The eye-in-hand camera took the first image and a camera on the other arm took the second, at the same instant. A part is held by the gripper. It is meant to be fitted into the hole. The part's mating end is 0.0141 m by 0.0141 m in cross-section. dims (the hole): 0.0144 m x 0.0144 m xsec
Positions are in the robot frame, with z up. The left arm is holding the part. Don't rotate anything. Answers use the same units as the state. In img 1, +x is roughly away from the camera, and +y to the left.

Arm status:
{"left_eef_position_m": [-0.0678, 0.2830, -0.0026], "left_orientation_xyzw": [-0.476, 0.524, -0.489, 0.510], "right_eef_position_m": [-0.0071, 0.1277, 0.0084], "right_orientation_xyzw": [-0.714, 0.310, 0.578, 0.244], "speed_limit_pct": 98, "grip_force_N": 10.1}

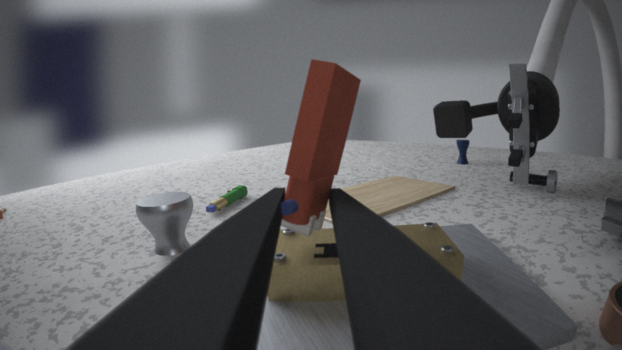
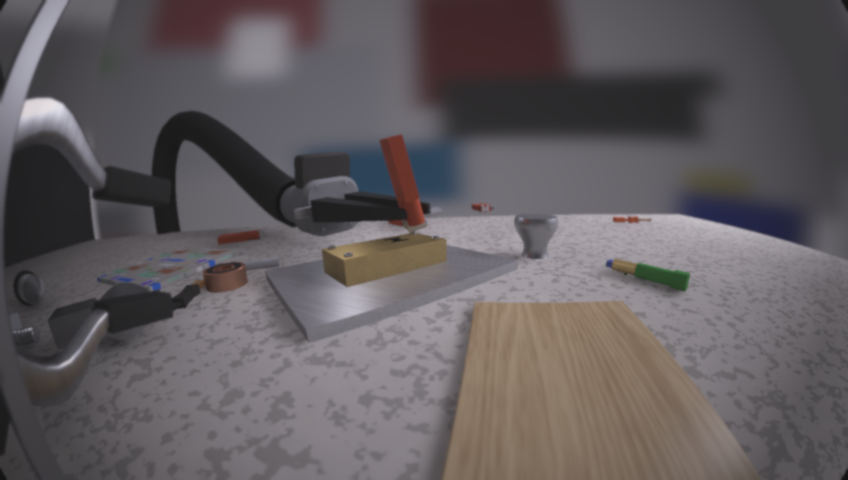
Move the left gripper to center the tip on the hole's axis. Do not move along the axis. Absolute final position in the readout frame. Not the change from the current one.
[-0.0762, 0.2705, -0.0026]

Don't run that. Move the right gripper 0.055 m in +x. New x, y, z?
[0.0479, 0.1277, 0.0084]
